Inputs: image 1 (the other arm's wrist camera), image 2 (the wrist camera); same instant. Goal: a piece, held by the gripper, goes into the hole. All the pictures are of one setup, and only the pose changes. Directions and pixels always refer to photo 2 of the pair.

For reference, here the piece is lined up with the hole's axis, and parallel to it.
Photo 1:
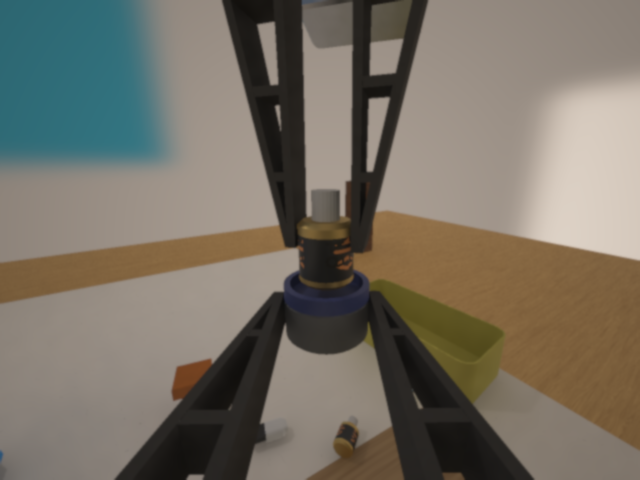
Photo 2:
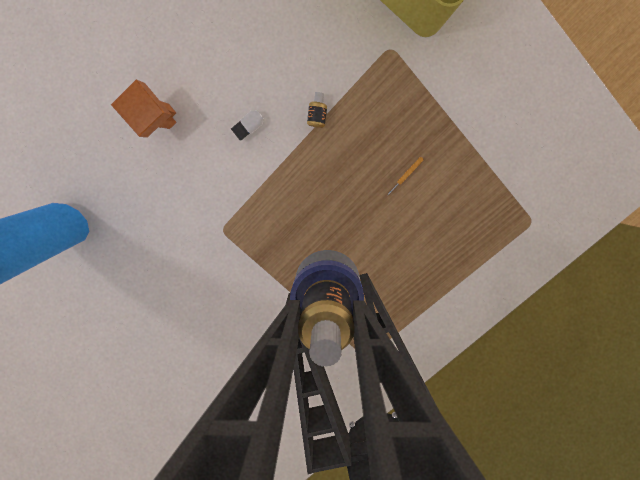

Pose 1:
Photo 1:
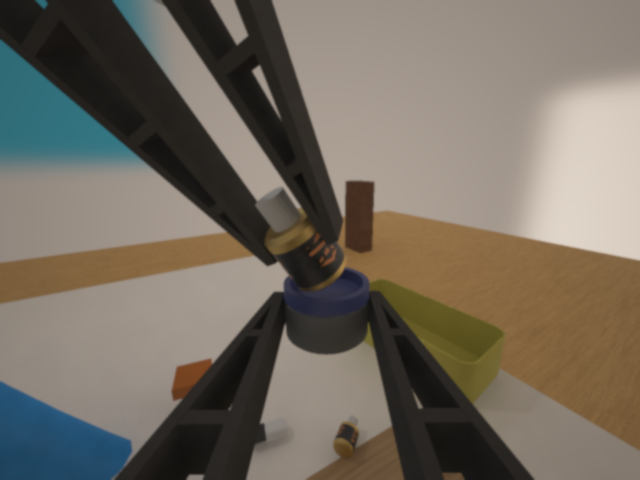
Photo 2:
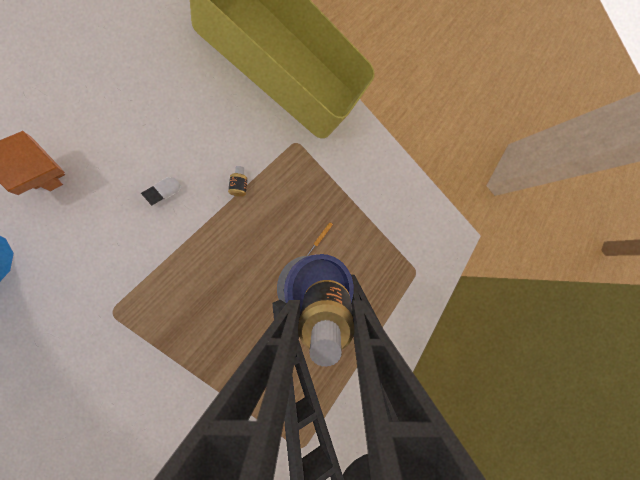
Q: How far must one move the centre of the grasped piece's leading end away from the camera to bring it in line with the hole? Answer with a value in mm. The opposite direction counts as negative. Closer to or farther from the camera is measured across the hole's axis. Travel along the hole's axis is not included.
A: -1.6
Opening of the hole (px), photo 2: (322, 289)
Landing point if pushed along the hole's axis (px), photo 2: (323, 298)
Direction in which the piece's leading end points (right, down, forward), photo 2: [0.00, -0.26, 0.96]

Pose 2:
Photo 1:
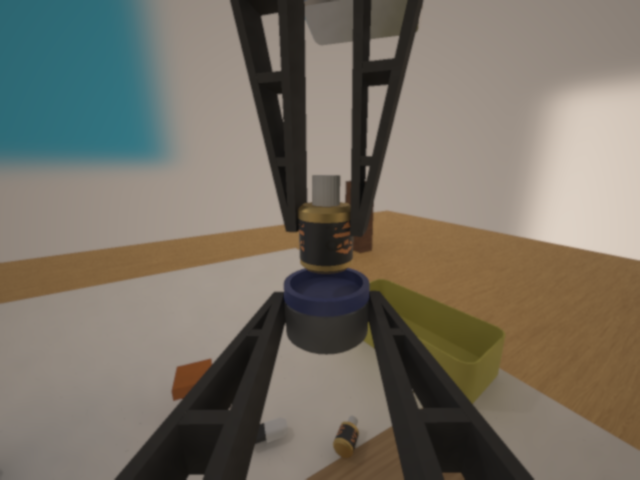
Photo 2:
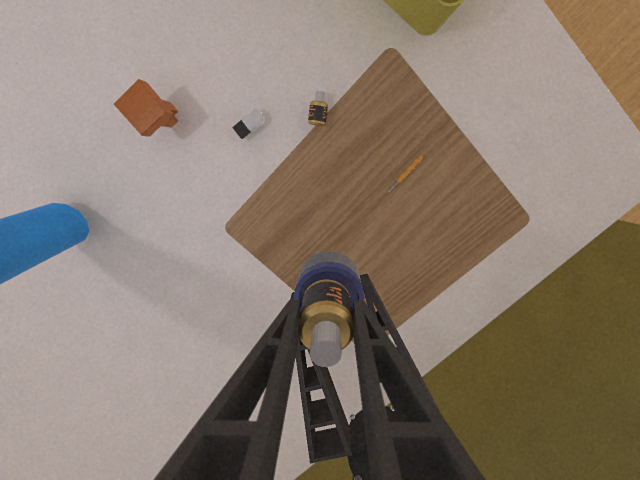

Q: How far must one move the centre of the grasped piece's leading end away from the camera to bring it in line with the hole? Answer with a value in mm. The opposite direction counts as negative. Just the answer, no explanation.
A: 3.5
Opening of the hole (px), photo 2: (328, 299)
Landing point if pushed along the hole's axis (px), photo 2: (326, 293)
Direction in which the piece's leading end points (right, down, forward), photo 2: [0.00, -0.28, 0.96]

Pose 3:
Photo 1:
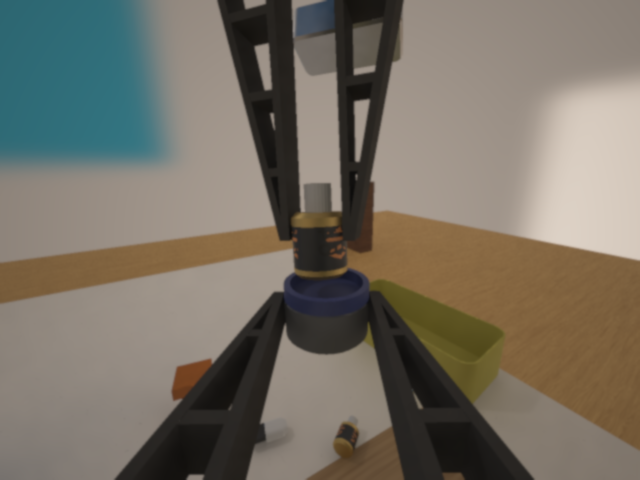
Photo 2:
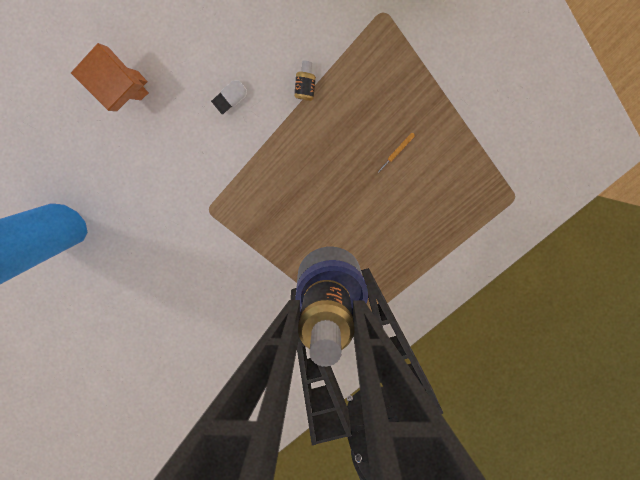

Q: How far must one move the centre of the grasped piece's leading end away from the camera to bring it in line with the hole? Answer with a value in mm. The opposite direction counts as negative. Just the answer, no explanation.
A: 1.2
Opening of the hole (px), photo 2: (332, 298)
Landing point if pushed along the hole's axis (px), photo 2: (326, 296)
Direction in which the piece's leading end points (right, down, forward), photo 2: [0.00, -0.26, 0.96]

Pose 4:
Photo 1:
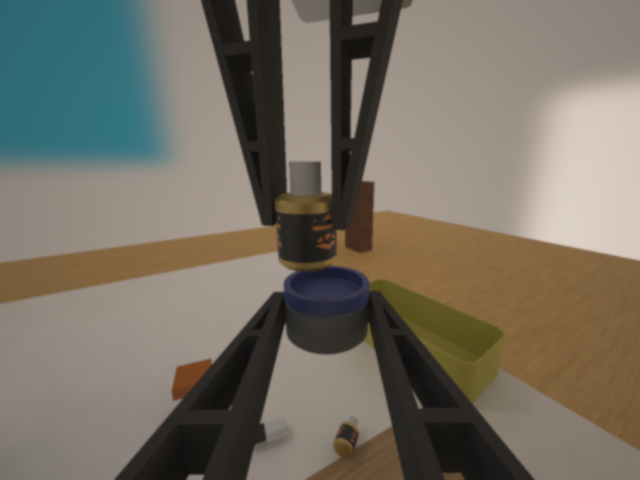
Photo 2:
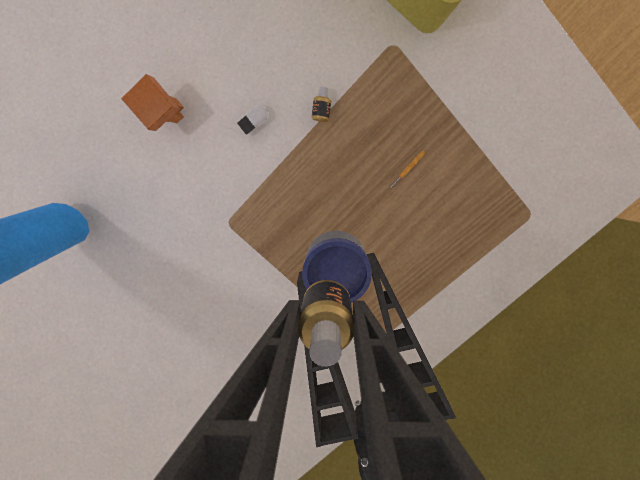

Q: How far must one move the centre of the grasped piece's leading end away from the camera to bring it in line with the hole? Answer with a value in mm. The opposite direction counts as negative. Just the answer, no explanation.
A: -8.6
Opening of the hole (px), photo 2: (336, 274)
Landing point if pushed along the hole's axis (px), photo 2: (327, 289)
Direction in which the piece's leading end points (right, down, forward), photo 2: [0.00, -0.26, 0.96]

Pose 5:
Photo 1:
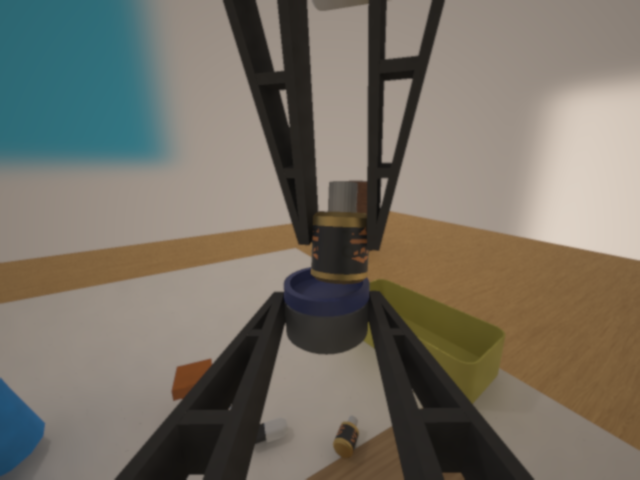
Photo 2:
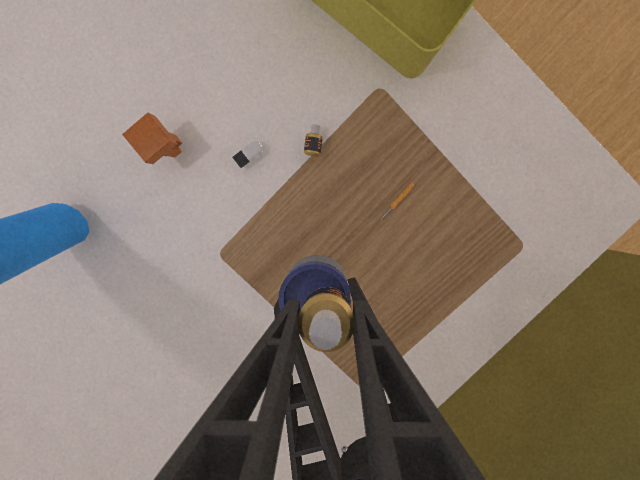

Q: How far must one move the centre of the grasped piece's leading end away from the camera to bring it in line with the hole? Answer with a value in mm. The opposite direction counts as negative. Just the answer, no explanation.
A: -3.3
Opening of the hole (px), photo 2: (314, 299)
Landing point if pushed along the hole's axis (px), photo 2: (327, 306)
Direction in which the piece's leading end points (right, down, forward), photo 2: [0.01, 0.06, 1.00]
